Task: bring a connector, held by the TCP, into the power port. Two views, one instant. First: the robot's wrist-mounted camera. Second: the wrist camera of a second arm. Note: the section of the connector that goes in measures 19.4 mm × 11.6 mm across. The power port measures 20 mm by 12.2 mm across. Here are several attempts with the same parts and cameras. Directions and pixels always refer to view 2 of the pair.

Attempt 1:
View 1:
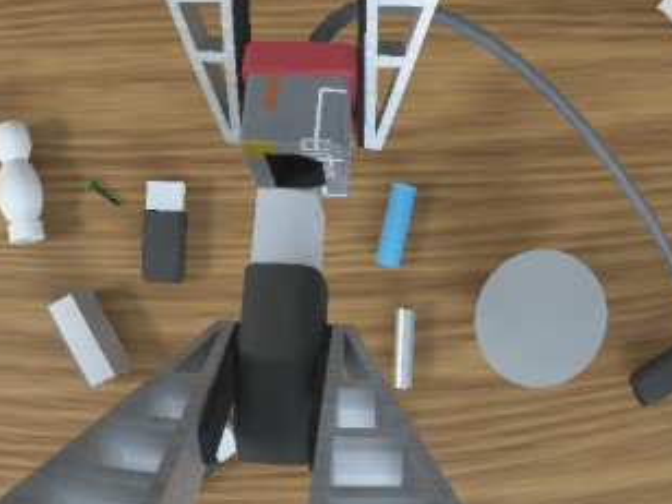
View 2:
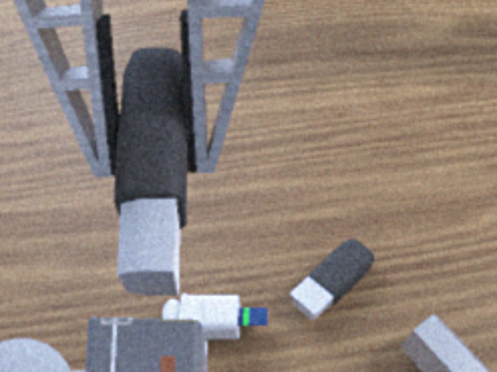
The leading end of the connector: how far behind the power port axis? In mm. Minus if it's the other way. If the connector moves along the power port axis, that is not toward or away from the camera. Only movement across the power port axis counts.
-4.7
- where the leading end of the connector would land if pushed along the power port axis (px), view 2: (147, 327)
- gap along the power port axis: 9.3 mm

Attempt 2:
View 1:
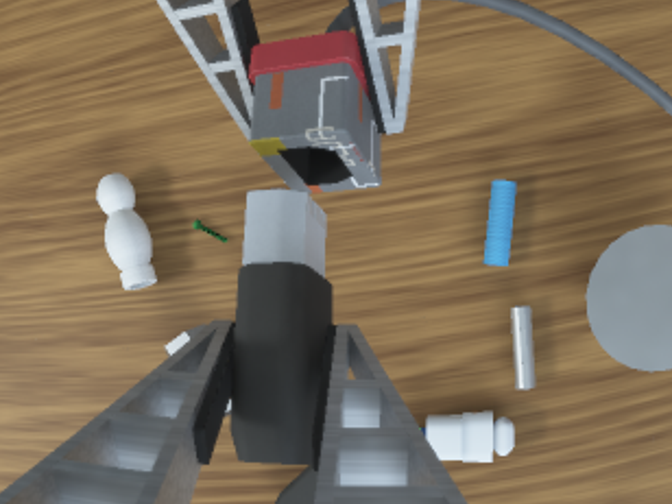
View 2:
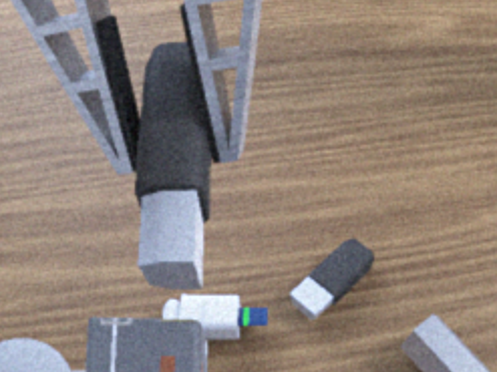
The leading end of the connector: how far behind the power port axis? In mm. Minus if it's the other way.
-5.7
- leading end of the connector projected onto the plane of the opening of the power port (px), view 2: (169, 327)
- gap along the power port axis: 10.8 mm
